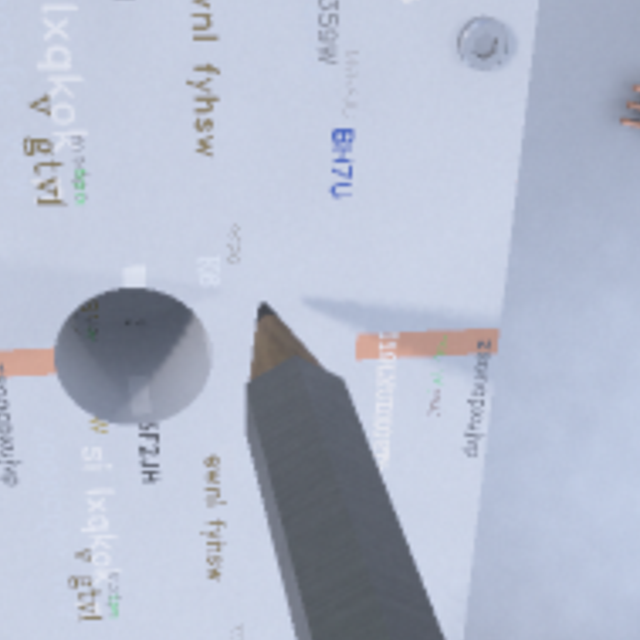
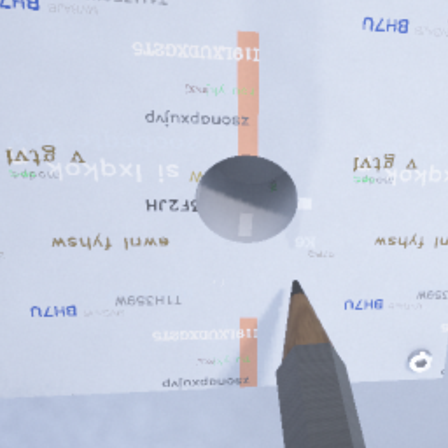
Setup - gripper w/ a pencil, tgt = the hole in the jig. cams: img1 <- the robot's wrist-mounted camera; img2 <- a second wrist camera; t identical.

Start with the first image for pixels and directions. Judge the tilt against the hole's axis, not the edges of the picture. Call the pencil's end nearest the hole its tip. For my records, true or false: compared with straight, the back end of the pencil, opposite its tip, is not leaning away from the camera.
True
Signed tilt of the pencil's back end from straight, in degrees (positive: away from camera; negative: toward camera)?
-5°
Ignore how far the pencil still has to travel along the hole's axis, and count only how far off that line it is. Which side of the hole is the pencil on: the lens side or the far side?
the lens side
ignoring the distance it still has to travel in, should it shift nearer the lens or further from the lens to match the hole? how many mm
further from the lens, 6.4 mm
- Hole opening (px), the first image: [134, 358]
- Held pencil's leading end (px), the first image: [263, 306]
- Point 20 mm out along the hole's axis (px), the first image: [146, 458]
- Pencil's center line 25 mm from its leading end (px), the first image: [296, 413]
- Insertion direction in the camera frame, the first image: [-0.19, -0.63, 0.75]
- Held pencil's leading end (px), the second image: [295, 282]
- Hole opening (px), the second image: [247, 200]
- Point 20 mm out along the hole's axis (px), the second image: [242, 261]
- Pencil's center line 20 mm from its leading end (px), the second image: [308, 352]
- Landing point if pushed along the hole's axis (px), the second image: [294, 266]
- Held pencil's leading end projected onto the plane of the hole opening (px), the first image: [257, 284]
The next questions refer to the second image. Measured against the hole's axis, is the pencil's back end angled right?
Yes
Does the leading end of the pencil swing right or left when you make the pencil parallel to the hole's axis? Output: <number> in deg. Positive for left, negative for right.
-5
